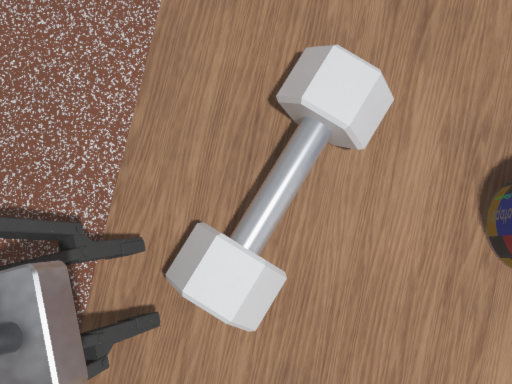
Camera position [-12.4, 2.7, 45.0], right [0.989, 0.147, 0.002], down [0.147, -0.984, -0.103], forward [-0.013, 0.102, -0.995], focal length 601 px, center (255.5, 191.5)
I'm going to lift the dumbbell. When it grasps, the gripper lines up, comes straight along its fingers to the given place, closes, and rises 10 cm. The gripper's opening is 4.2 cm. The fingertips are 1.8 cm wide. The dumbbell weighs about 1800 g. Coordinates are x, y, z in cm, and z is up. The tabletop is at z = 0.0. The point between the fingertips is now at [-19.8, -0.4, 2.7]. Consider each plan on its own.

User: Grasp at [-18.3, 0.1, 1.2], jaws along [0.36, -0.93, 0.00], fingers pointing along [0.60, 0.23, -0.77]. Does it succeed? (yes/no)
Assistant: no

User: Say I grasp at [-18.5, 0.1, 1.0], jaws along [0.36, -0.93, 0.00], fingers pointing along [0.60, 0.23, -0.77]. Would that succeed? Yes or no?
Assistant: No

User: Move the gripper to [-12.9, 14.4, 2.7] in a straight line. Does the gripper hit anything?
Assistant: Yes.
